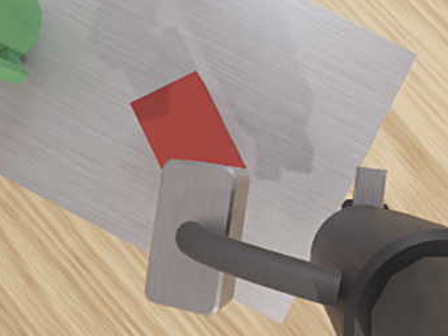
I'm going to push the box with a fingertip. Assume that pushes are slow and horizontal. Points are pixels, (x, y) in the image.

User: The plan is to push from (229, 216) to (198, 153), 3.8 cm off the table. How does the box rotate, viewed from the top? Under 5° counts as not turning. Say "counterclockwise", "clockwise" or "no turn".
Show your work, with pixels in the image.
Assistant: In the image, it goes mostly up.
The center of mass is at (192, 137).
The push's line passes through the center of mass.
Pushing up, through the center of mass, slides it with almost no turn.
Answer: no turn
